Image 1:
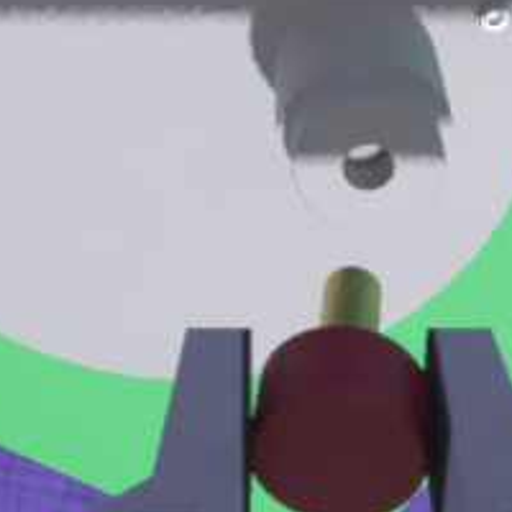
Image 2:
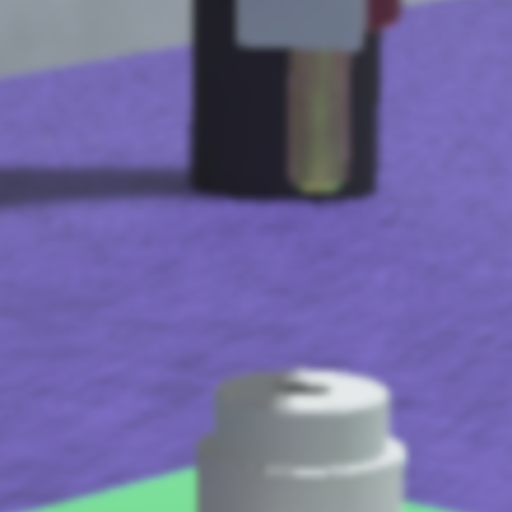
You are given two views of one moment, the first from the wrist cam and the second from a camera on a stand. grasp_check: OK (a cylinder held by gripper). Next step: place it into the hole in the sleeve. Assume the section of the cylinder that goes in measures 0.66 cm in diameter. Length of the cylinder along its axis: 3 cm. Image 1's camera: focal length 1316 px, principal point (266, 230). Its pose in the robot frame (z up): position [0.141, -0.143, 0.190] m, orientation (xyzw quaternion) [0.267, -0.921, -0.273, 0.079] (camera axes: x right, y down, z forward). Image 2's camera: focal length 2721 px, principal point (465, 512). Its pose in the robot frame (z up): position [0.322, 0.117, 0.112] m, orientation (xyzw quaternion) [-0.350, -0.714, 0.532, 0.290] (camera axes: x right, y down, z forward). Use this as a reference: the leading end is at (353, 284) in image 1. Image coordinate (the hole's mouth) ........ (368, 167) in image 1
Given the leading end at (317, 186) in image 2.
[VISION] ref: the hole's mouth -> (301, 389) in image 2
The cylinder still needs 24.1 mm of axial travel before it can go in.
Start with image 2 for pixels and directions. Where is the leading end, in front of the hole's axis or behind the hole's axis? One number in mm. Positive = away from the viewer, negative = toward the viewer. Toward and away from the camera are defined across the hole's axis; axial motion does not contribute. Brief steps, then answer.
Image 2: leading end at (317, 186), hole at (301, 389)
Image 1: leading end at (353, 284), hole at (368, 167)
Let g be the gap along the axis, d the offset away from image 2's camera, and s the offset to the right in image 2
s ≈ 1.2 mm
In image 2 it looks 22.7 mm out along the axis: 0.97 g + 0.22 d = 22.7
In image 1 it looks -3.5 mm across the axis (right is positive): 1.0 d - 0.04 s = -3.5
Solving: g = 24.2 mm, d = -3.5 mm
=> -3.5

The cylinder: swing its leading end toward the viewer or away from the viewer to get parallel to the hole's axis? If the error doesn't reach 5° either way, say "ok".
toward

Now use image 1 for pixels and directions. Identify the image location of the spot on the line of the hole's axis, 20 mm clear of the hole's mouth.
(379, 253)

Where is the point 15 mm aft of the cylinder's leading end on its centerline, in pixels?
(345, 365)

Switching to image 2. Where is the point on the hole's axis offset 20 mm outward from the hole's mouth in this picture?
(306, 217)

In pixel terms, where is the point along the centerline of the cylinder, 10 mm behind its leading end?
(319, 98)

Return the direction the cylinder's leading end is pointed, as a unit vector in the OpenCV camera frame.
[-0.04, 0.93, 0.37]

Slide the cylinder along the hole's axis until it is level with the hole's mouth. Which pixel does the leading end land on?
(311, 396)

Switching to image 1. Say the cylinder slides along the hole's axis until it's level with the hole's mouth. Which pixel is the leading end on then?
(342, 178)

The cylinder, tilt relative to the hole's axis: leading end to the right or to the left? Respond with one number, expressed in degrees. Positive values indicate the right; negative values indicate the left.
+6

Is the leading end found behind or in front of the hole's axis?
behind

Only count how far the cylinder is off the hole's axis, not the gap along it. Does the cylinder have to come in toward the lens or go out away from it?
in
